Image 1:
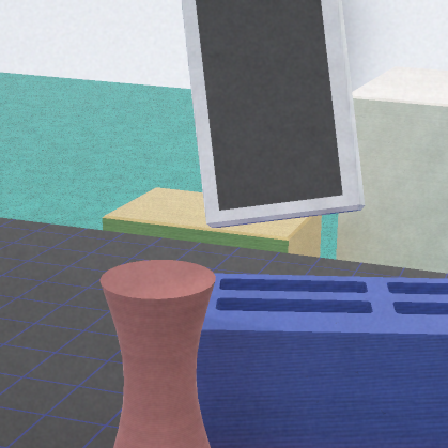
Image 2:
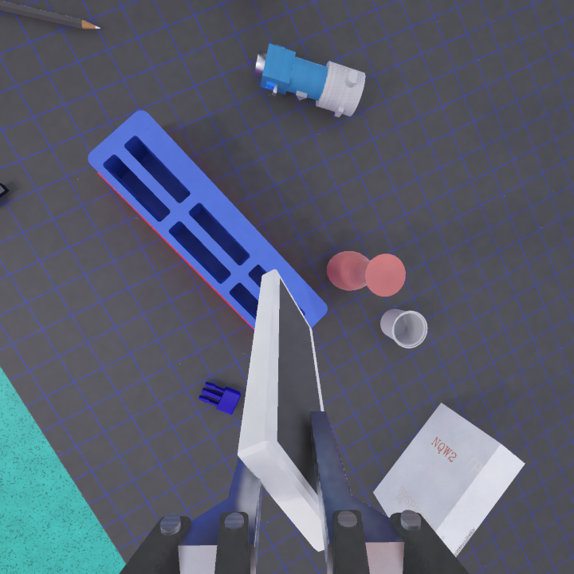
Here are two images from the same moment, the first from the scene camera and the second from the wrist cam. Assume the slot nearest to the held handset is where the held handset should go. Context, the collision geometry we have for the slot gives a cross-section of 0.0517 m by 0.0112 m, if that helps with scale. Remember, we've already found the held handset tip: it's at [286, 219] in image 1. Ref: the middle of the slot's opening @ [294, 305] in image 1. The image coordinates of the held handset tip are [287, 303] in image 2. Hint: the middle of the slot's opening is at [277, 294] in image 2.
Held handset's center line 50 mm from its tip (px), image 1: [268, 64]
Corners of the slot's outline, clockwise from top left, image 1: [217, 297], [370, 300], [373, 313], [215, 310]
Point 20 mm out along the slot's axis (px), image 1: [296, 248]
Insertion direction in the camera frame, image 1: [-0.05, 0.95, 0.32]
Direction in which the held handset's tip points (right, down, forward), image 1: [0.11, 0.99, 0.00]
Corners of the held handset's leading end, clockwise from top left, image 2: [264, 275], [274, 270], [309, 329], [299, 333]
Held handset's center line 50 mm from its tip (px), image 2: [289, 346]
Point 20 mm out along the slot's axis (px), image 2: [281, 297]
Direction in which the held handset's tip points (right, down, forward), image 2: [-0.01, -0.39, 0.92]
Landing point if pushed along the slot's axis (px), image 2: [280, 297]
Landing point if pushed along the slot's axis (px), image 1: [283, 305]
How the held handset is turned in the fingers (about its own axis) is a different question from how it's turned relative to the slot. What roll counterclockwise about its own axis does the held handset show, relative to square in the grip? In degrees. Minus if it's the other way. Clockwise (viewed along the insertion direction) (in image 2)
28
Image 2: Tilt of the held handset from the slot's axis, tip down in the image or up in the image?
Up
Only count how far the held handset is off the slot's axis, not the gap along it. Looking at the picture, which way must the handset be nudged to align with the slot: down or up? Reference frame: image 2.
Up
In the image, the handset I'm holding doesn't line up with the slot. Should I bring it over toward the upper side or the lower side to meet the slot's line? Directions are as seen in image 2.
upper
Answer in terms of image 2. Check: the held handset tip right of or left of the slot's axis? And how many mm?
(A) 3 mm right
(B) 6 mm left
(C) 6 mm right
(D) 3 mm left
A
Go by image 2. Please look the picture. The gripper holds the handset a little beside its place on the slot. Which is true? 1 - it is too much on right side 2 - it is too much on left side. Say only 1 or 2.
1
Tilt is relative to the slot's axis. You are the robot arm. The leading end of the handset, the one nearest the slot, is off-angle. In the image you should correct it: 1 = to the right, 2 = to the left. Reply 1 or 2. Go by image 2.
2
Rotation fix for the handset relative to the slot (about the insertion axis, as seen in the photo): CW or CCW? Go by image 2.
CCW
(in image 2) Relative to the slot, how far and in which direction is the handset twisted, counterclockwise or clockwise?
It's twisted 13° clockwise.
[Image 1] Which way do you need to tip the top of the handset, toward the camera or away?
toward
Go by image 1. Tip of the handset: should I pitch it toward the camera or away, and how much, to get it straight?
Away, 19°
